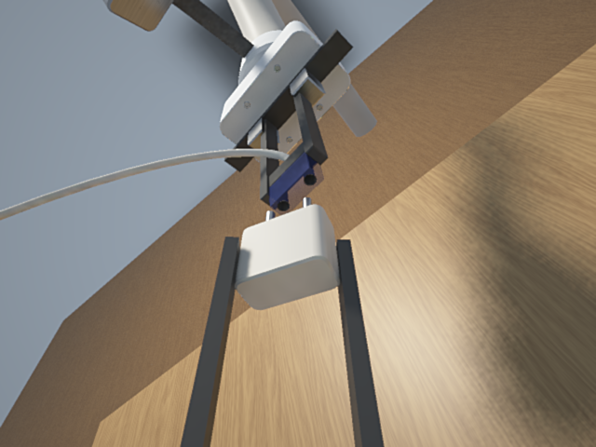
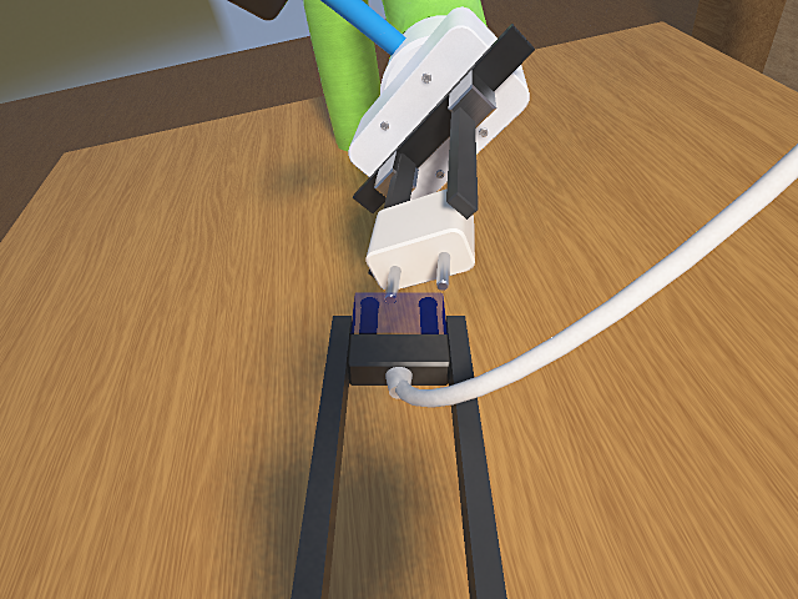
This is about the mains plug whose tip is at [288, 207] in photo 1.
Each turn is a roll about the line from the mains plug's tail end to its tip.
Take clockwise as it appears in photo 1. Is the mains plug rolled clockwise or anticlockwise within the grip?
anticlockwise
